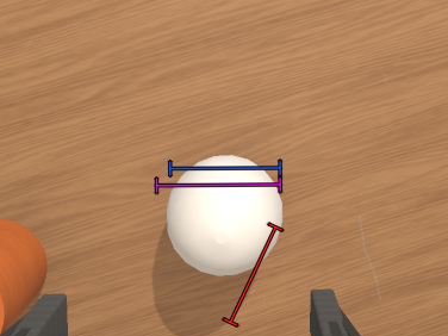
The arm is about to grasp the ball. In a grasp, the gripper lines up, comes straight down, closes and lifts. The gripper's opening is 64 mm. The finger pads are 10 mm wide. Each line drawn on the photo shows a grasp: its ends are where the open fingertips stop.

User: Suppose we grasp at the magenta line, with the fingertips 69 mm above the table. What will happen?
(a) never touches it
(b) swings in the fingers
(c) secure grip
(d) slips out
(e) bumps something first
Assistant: a
